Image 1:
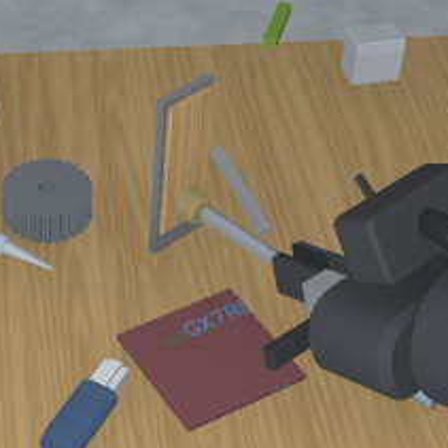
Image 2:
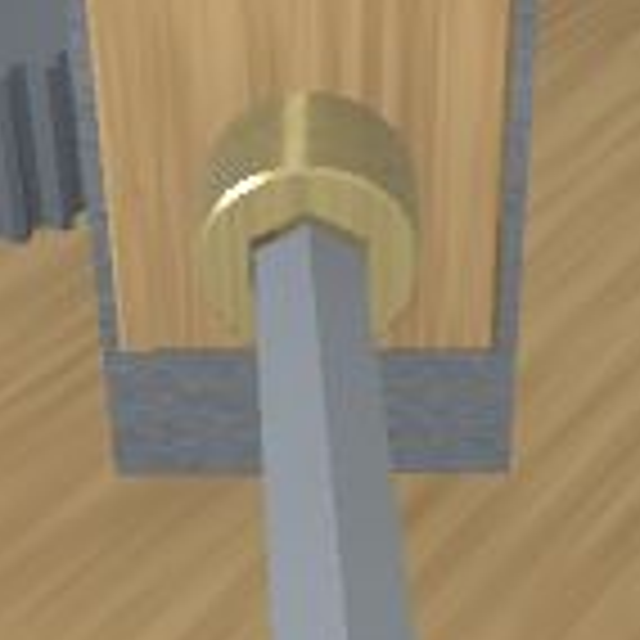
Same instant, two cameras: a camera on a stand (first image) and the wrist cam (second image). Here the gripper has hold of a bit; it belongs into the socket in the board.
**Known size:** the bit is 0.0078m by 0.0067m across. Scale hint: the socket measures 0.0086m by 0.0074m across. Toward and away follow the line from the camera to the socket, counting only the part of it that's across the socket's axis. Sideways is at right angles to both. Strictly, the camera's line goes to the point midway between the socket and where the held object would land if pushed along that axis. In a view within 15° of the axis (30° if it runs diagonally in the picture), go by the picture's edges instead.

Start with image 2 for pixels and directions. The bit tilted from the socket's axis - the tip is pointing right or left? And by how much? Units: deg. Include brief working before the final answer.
Tip at (307, 273)
30 mm back along its center line: (337, 598)
If it were straight, that would be at (298, 600)
The difference has a component of 39.6 px right
At about 20.16 px/mm, that's 39.6 / 20.16 = 2.0 mm
Its tail end leans asin(2.0 / 30) = 4° that way, so its tip points left
Answer: left, 4°

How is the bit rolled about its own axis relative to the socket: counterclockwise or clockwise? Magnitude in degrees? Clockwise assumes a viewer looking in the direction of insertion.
0°

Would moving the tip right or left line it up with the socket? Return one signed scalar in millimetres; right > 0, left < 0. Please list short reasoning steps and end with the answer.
Tip at (307, 273), socket at (308, 268)
Gap along the axis ≈ 1.7 mm
Pushed straight in, it lands at (308, 258)
Its miss has a component of 1.0 px left
Scale that way ≈ 15.69 px/mm
Offset = 1.0 / 15.69 = 0.1 mm
Answer: 0.1
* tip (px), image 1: (204, 212)
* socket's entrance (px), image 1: (201, 211)
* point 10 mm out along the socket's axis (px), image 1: (216, 223)
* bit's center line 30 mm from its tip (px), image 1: (253, 245)
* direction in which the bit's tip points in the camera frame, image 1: [-0.71, -0.46, 0.53]
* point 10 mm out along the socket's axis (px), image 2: (306, 359)
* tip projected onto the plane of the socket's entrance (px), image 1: (201, 210)

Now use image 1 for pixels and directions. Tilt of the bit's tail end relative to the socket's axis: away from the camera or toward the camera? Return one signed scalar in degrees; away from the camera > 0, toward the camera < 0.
2
